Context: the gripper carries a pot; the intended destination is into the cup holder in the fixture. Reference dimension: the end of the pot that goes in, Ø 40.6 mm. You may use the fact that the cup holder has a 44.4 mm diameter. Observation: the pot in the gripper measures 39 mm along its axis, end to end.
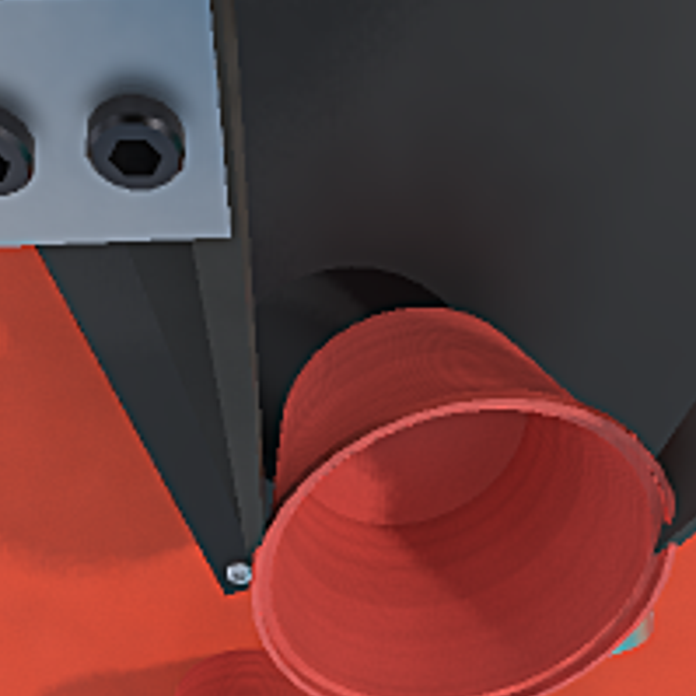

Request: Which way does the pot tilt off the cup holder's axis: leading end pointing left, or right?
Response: Left
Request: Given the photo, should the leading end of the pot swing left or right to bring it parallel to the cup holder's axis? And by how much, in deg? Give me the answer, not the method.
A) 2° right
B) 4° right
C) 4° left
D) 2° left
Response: B
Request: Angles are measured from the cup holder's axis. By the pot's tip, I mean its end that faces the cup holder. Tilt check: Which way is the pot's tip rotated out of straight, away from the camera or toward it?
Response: The tip is rotated 3° toward the camera.
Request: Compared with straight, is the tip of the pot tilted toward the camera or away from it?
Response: The tip is tilted 3° toward the camera.
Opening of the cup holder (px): [346, 394]
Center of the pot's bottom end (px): [406, 426]
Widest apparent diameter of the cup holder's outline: 259 px
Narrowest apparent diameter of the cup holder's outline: 232 px
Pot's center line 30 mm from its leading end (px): [447, 542]
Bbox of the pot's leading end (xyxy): [281, 307, 531, 525]
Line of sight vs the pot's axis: 34°
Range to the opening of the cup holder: 16.3 cm
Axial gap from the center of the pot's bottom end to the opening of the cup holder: 12.1 mm
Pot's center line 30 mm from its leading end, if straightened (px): [429, 535]
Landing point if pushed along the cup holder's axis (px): [399, 391]
